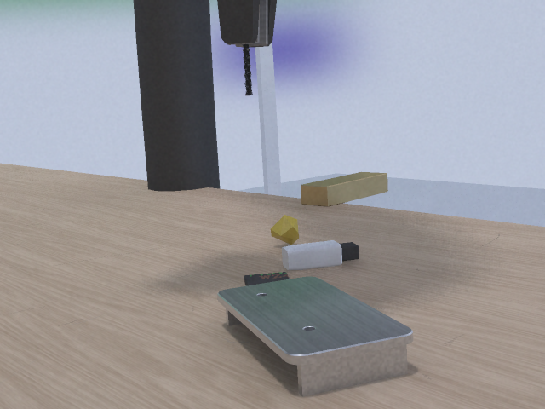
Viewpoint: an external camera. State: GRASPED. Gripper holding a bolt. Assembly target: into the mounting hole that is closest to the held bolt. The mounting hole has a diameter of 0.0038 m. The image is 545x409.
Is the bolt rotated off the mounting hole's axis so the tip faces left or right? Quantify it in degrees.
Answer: 0 deg
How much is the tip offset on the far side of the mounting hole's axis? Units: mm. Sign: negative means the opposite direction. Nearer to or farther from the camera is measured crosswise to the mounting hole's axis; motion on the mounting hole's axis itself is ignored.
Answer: 0
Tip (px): [249, 95]
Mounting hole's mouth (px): [262, 294]
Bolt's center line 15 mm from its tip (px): [246, 53]
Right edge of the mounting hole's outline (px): [267, 294]
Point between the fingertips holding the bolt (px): [247, 44]
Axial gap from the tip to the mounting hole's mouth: 74 mm
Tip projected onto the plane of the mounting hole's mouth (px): [262, 294]
